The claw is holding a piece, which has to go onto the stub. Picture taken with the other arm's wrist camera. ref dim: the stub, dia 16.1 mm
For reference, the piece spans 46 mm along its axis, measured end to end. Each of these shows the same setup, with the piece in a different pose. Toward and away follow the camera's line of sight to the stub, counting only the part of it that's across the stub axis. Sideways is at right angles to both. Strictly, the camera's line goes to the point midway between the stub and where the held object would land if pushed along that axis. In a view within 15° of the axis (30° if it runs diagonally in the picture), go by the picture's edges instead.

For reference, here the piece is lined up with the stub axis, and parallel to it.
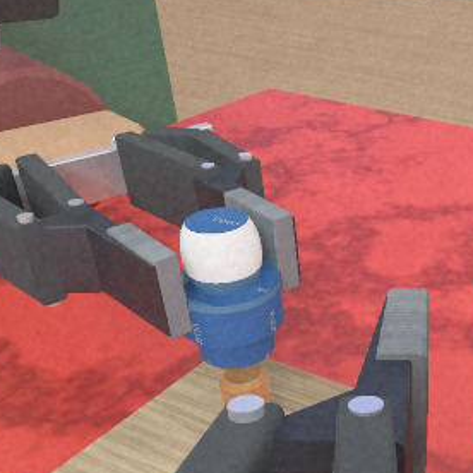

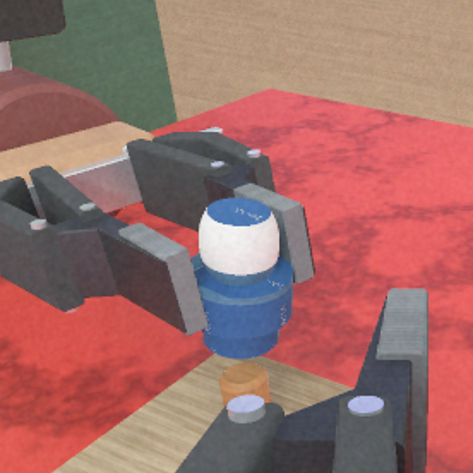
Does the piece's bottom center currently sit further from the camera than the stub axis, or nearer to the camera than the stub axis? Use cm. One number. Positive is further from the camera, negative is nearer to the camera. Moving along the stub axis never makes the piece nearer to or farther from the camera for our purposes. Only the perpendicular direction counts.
+0.1

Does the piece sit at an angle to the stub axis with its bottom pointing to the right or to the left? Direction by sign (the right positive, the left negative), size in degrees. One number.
-6

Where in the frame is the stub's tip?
(242, 372)

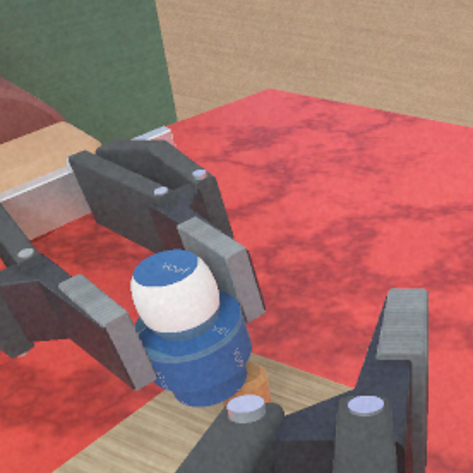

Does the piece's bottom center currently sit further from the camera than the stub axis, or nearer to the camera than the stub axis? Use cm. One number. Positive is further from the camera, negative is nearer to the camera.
-0.4

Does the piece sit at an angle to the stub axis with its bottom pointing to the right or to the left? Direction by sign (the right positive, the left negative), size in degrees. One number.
+7

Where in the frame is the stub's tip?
(242, 372)

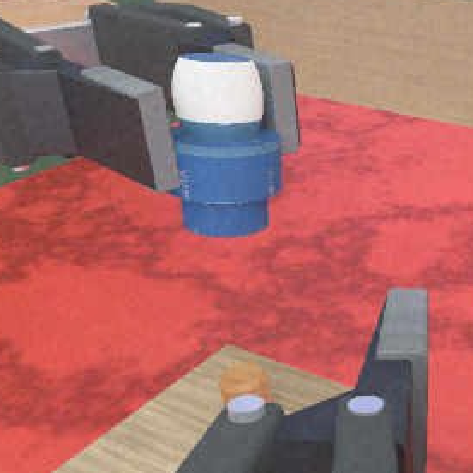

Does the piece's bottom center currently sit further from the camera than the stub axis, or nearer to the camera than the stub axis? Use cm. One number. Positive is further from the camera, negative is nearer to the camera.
-0.4

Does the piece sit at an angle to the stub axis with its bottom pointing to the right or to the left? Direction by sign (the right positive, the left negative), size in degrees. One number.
-5

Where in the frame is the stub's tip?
(242, 372)

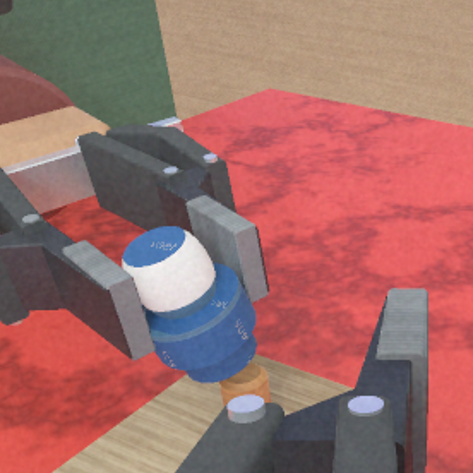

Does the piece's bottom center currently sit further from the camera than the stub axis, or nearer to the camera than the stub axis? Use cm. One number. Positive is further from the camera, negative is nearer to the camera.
-0.3

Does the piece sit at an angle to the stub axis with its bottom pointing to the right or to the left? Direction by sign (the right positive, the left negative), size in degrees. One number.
+15

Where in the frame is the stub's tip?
(242, 372)

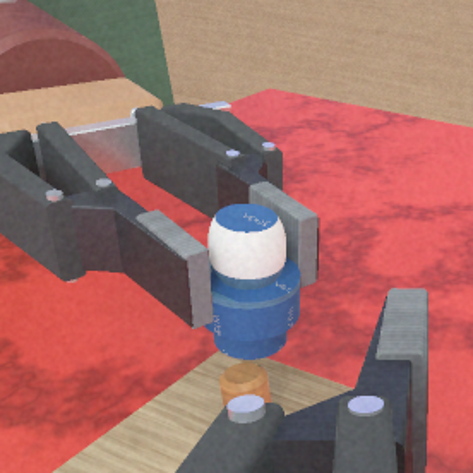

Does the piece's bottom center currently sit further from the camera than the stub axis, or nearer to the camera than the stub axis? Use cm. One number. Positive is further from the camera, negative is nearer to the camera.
+0.6

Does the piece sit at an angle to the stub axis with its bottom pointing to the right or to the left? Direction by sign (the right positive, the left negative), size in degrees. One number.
-5

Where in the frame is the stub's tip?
(242, 372)

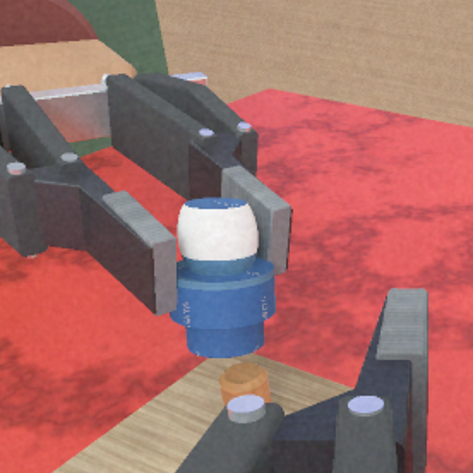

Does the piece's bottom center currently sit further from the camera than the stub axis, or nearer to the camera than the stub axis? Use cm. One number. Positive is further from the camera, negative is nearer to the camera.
-0.2

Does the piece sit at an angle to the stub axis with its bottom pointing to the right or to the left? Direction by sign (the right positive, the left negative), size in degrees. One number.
-5

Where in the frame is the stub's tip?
(242, 372)

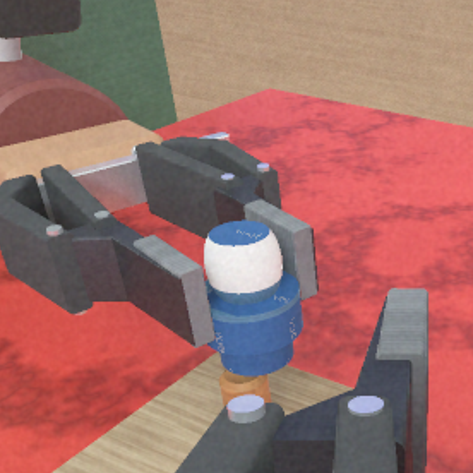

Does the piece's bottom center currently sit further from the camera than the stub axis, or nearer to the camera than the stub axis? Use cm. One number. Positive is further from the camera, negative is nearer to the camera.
+0.3

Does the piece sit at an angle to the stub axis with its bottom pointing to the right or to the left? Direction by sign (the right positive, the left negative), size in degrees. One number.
0

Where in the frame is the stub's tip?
(242, 372)
